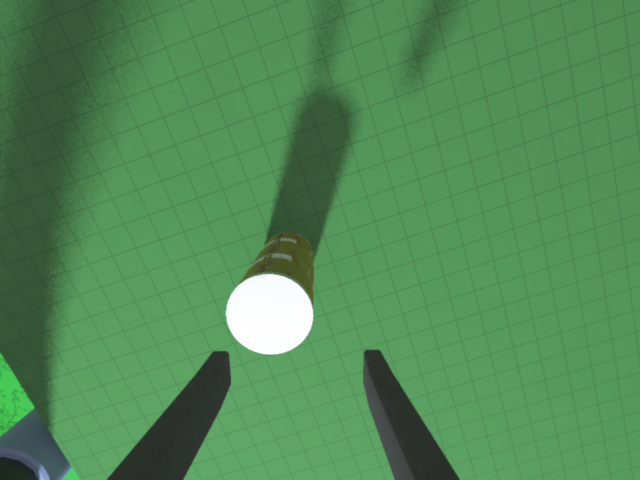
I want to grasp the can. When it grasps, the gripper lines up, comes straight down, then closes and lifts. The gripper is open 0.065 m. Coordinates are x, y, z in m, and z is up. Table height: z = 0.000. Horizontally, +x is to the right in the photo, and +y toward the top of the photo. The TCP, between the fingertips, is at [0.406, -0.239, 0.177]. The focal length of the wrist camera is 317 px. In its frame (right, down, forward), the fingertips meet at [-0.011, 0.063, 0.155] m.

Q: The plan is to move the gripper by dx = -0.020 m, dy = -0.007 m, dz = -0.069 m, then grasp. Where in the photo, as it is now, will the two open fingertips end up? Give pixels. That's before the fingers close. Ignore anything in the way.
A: [228, 318] and [320, 317]

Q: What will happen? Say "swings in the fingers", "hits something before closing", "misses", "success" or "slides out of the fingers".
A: success

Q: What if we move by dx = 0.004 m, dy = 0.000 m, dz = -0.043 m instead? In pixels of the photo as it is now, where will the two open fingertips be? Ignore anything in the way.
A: [255, 326] and [359, 325]

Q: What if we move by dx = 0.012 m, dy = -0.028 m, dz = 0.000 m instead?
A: [258, 417] and [385, 416]
